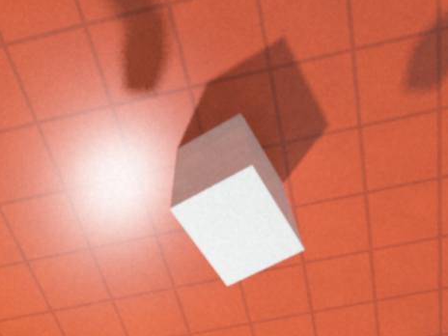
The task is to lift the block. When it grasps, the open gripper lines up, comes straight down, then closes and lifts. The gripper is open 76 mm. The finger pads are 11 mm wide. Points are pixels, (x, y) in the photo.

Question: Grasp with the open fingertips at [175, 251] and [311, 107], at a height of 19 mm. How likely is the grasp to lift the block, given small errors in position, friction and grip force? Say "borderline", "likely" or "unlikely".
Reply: likely
